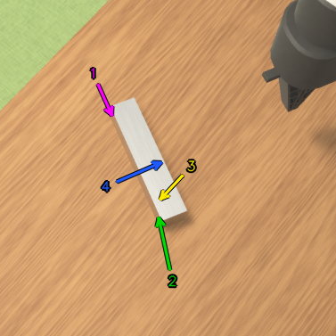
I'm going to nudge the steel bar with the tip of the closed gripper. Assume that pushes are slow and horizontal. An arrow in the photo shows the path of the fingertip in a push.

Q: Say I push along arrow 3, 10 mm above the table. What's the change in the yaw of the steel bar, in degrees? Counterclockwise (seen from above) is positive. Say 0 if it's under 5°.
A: -19
